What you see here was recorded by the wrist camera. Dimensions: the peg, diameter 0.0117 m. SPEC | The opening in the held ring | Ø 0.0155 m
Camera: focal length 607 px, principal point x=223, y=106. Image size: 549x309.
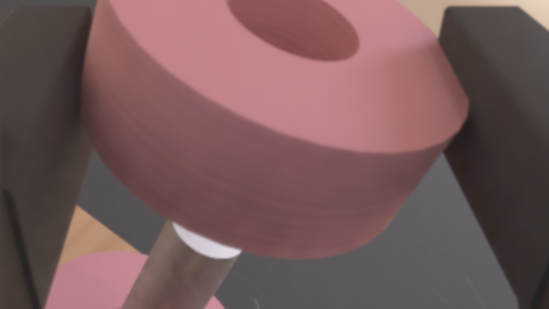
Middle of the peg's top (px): x=209, y=226
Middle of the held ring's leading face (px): x=246, y=120
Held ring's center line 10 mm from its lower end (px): x=276, y=55
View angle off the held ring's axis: 54°
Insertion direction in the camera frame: [-0.41, 0.78, 0.48]
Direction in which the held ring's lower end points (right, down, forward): [-0.31, 0.75, 0.59]
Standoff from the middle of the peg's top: 21.3 mm
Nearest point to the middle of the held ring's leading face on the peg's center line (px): x=274, y=114
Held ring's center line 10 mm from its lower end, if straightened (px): x=283, y=53
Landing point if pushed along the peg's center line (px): x=181, y=237
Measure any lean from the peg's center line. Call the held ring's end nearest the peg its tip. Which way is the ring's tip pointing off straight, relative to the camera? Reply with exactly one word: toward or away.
away
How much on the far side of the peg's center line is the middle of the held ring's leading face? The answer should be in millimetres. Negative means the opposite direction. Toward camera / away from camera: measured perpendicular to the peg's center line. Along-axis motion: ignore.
-5.1
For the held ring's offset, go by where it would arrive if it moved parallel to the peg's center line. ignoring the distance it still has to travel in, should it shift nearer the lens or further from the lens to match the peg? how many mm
further from the lens, 5.1 mm
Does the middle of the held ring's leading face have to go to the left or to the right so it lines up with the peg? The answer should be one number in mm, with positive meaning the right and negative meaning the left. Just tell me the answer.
2.7
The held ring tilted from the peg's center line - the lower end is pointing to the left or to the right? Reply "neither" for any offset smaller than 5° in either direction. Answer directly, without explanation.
neither
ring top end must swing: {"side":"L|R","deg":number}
{"side":"R","deg":3}
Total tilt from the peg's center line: 8°
